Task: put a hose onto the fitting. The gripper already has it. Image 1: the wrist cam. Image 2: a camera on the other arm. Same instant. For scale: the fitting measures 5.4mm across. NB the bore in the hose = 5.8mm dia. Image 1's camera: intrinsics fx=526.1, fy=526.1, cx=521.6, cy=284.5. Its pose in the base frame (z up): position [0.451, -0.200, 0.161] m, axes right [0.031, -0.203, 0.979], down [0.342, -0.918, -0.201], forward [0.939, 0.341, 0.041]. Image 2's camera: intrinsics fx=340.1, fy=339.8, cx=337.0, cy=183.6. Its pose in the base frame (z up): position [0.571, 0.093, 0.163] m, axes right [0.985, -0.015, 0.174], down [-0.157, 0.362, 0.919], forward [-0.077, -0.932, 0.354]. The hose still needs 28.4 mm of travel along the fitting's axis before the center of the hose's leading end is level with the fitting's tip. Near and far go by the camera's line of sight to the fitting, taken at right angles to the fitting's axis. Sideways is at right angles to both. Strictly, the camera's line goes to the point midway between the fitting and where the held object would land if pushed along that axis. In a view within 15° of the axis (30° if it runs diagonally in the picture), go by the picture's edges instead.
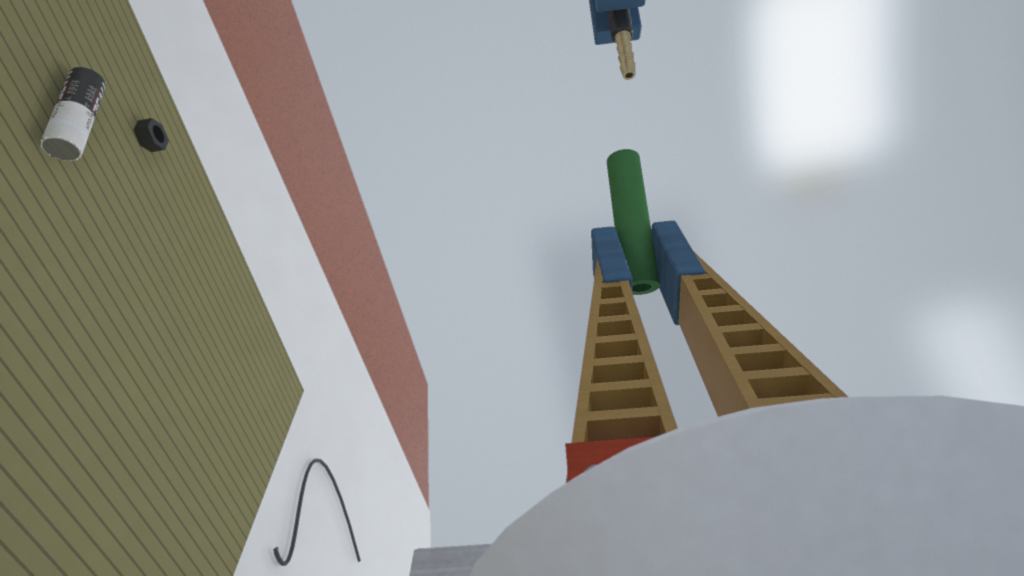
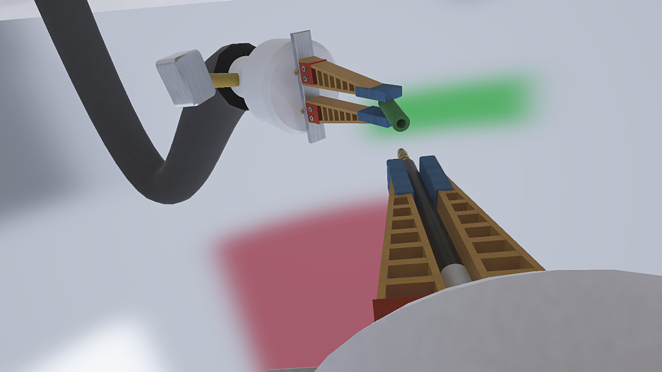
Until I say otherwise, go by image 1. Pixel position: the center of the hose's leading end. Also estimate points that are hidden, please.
(622, 159)

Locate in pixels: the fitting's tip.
(629, 75)

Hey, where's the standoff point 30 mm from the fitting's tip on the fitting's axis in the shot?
(642, 152)

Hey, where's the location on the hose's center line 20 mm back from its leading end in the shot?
(630, 211)

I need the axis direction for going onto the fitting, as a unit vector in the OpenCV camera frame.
[-0.06, -0.94, 0.34]

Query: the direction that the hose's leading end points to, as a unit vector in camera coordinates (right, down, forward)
[-0.04, -0.91, 0.41]

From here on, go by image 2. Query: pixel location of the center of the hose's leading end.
(401, 123)

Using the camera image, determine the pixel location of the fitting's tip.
(401, 151)

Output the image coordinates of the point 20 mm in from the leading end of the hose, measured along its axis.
(393, 113)

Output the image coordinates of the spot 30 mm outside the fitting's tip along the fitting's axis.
(392, 132)

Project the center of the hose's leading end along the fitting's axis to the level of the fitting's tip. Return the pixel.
(410, 141)

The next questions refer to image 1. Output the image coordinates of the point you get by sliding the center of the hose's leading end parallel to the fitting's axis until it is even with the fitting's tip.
(612, 87)

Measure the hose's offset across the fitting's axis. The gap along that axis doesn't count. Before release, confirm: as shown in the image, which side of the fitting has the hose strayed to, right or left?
Left

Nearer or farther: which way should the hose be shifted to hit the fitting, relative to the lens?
Nearer

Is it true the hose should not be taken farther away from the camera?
Yes

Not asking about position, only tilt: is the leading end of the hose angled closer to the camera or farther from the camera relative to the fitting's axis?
farther

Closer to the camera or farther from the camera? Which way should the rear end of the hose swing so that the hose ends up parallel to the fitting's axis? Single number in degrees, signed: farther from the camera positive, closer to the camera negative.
4

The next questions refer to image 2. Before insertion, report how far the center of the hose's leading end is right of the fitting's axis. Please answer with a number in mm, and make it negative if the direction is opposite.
6.8

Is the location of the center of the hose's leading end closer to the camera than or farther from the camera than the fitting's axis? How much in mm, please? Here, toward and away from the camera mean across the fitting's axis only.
3.0 mm closer

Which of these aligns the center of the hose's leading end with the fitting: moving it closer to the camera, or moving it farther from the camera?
farther
